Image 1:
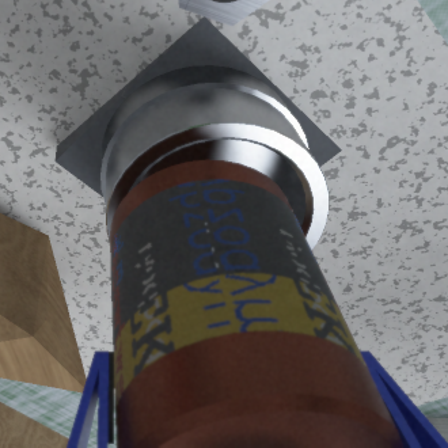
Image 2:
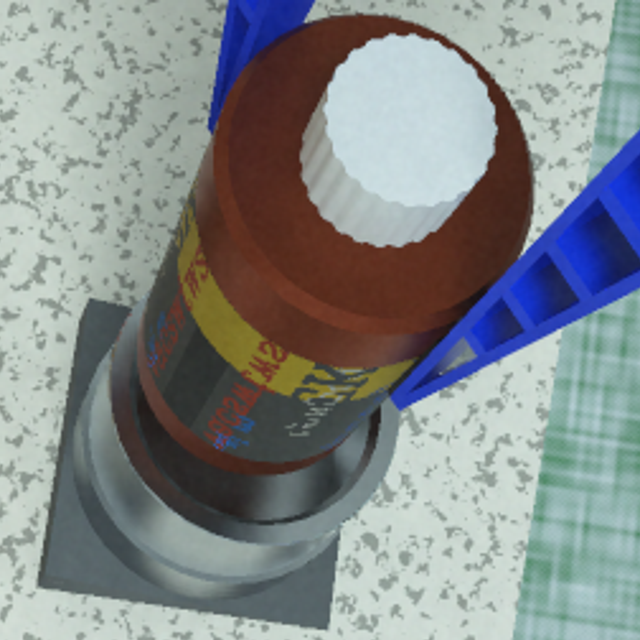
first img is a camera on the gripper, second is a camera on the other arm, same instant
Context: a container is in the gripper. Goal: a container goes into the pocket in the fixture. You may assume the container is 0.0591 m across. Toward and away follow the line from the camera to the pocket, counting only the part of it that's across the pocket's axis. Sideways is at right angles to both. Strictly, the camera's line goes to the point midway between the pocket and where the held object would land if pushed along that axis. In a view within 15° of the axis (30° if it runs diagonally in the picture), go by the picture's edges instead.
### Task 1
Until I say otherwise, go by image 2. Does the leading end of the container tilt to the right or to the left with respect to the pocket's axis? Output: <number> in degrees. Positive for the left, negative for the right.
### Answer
0

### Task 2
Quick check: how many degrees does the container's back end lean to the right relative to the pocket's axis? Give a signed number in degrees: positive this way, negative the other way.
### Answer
0

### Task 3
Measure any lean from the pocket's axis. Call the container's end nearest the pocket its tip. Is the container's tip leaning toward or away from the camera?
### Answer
It's leaning away from the camera.

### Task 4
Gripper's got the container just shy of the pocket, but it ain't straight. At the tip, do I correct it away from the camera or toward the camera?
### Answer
Toward

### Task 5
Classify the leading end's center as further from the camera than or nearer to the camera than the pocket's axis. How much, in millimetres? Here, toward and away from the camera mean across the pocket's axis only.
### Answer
Further, 4 mm

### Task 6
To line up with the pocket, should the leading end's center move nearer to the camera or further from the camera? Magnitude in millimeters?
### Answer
Nearer, 4 mm
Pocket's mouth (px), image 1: (217, 220)
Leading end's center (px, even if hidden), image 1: (199, 229)
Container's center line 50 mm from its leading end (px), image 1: (233, 369)
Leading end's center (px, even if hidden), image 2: (253, 360)
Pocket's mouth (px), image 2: (257, 398)
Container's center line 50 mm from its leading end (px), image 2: (327, 247)
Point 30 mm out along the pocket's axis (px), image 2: (302, 336)
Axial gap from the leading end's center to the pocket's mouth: 6 mm
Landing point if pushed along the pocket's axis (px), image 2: (245, 372)
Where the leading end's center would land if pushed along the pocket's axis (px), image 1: (196, 217)
